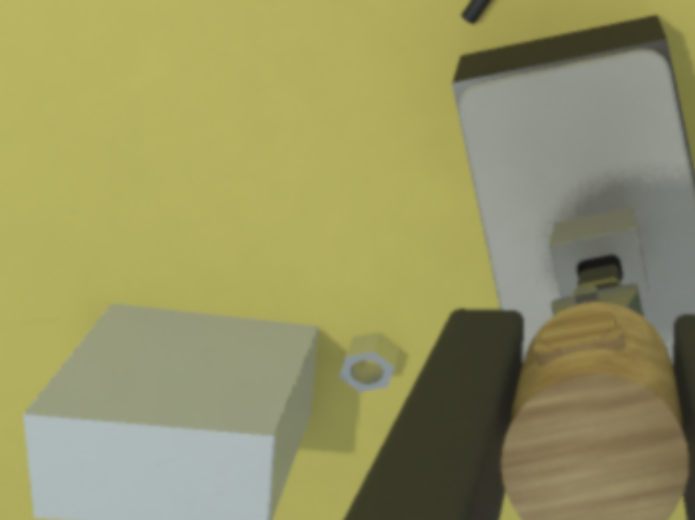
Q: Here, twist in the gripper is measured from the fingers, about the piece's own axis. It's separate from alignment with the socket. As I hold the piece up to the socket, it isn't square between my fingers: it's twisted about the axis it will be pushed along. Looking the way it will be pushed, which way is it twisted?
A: Counterclockwise
